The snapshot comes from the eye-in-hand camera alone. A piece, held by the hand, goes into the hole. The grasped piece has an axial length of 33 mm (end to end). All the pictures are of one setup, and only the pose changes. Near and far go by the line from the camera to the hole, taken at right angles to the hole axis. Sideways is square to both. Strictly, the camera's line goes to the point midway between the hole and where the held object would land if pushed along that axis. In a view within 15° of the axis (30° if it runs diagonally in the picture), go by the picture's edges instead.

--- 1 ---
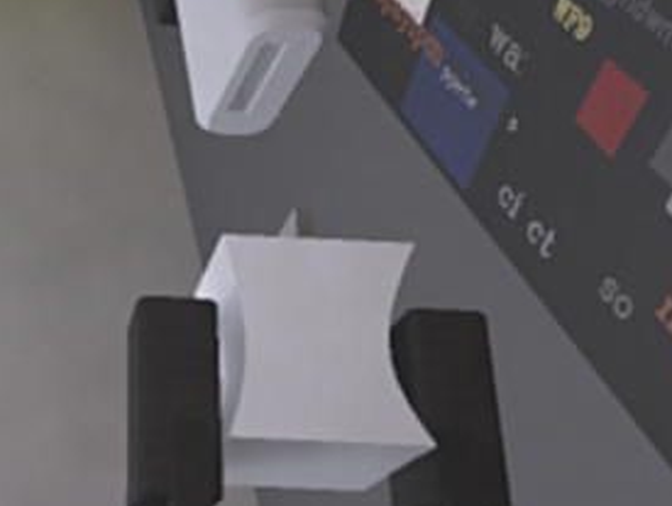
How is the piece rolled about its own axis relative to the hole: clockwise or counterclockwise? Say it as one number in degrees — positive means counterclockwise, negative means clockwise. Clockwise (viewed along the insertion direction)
7
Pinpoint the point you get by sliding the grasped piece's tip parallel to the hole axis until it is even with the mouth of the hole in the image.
[261, 98]

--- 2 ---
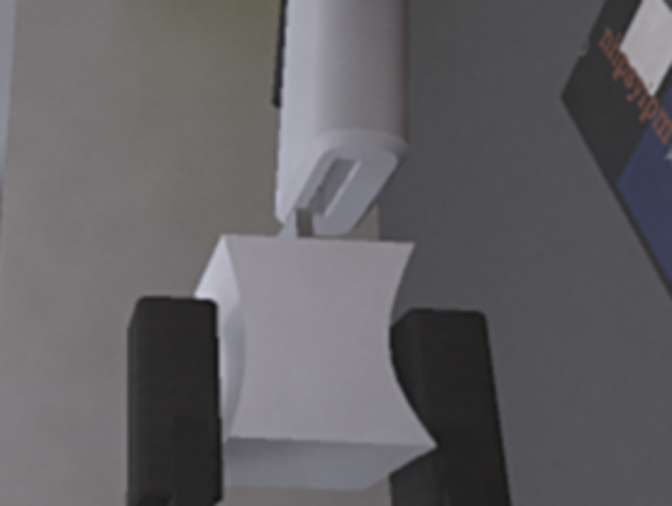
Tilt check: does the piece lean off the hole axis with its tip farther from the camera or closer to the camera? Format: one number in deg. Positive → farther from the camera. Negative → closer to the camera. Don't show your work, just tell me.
-3
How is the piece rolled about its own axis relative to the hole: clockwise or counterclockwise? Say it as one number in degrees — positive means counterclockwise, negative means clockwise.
0
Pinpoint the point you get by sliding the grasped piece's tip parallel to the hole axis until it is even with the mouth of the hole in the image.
[291, 178]

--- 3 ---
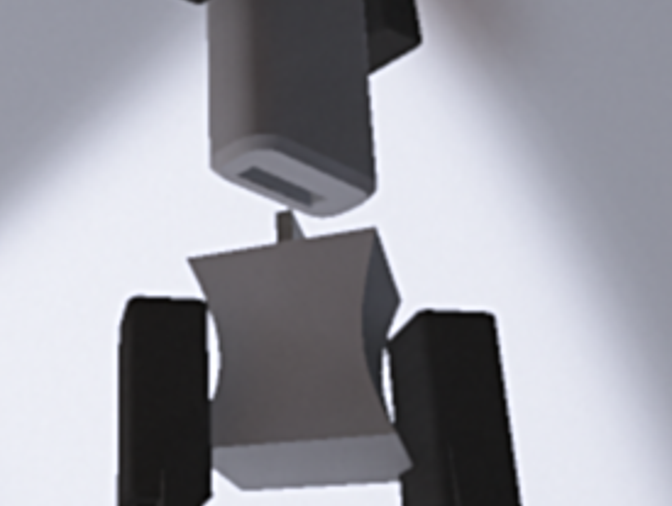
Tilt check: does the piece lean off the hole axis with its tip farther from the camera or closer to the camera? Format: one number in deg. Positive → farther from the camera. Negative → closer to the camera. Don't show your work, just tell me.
1
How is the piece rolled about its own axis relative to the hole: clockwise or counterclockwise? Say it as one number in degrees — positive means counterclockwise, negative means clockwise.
-30
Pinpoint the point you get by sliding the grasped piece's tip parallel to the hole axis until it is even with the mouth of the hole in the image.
[292, 168]

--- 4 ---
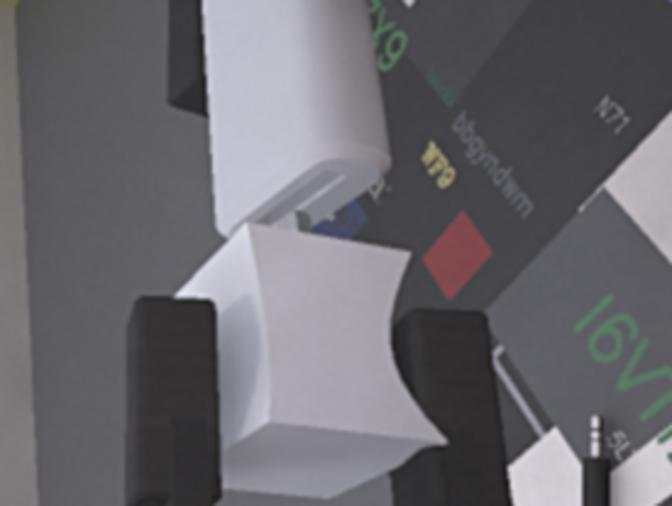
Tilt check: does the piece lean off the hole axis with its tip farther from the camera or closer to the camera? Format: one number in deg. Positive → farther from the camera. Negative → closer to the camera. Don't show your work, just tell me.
2
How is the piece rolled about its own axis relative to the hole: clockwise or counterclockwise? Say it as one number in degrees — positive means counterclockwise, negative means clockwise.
6
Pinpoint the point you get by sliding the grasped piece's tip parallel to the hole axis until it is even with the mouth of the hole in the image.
[271, 217]

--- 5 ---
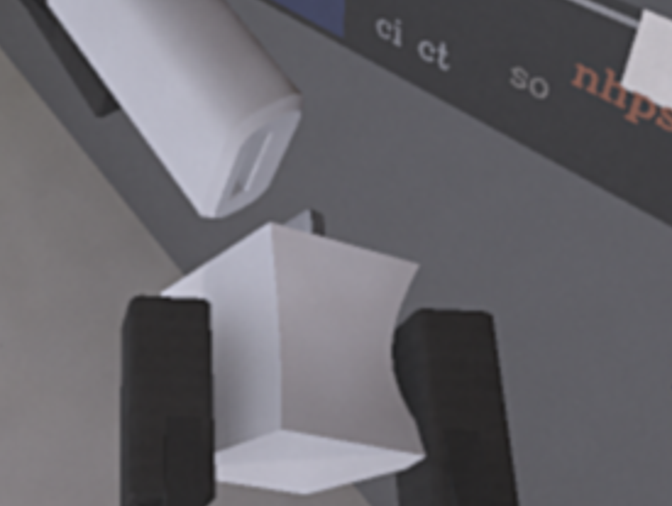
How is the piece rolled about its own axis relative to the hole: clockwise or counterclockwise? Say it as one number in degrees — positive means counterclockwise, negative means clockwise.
-24
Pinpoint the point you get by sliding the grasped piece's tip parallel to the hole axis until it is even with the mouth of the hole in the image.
[235, 170]

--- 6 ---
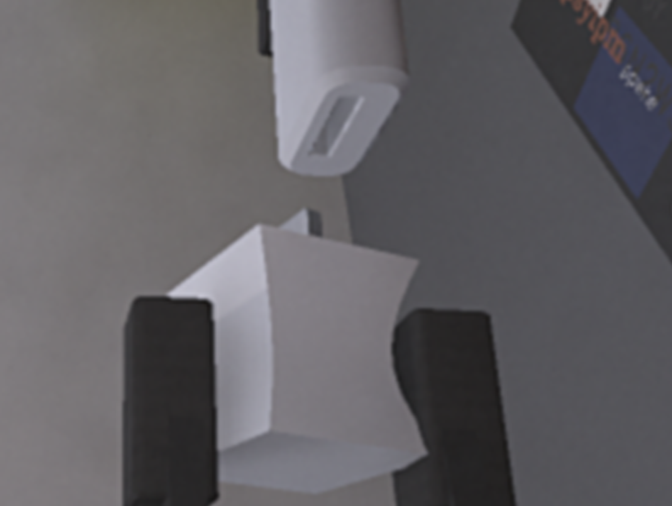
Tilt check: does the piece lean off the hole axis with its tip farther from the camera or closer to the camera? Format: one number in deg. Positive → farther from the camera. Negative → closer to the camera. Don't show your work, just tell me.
0
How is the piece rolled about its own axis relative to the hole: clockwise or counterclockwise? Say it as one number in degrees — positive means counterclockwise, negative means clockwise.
-19
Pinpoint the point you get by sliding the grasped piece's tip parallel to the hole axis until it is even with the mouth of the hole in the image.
[275, 123]

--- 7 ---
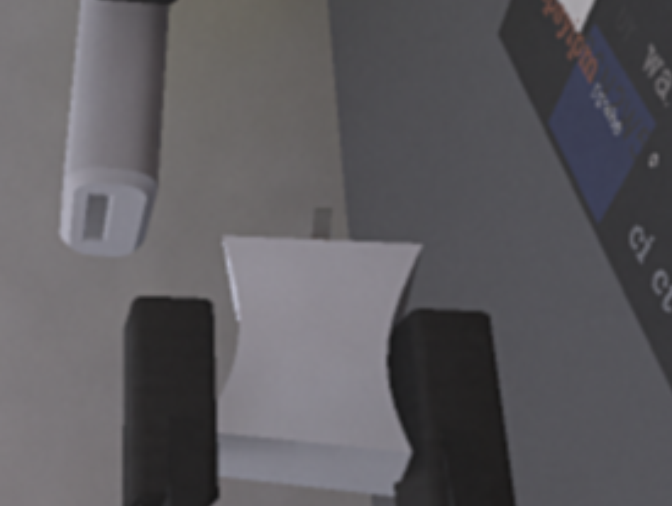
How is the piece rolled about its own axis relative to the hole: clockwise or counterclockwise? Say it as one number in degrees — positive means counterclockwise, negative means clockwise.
15
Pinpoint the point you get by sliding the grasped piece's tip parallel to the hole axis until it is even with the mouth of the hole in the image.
[322, 214]

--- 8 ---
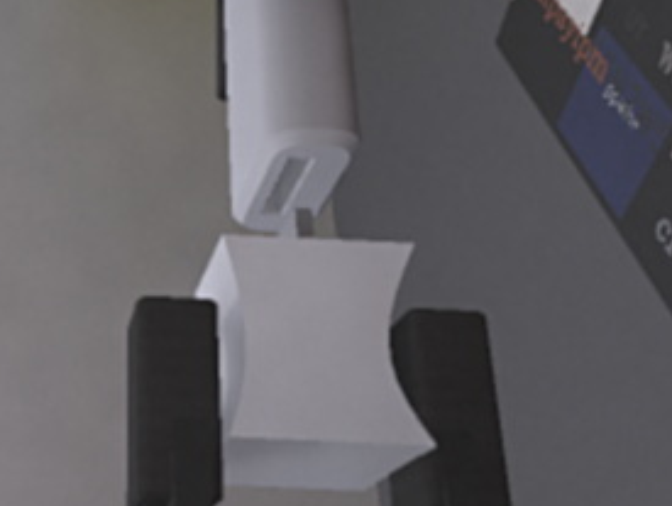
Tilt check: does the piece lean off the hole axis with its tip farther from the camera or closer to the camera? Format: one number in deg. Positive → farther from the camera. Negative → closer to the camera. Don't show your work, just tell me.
0
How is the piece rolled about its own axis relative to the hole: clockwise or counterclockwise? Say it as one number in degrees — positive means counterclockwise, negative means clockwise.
0
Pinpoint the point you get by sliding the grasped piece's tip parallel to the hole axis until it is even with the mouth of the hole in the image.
[285, 188]
